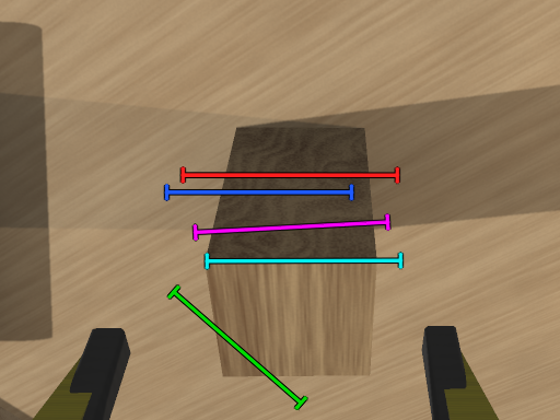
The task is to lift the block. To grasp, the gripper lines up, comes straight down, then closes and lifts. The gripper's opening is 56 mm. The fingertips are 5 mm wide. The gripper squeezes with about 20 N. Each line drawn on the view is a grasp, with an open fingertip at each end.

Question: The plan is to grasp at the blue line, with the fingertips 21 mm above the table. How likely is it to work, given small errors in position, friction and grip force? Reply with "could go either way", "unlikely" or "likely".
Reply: unlikely
